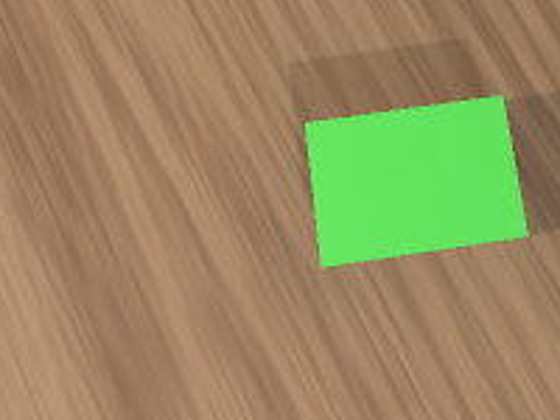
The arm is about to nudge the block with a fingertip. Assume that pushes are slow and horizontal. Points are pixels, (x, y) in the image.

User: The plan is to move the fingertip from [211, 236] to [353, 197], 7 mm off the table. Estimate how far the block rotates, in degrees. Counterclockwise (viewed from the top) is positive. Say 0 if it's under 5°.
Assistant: 0
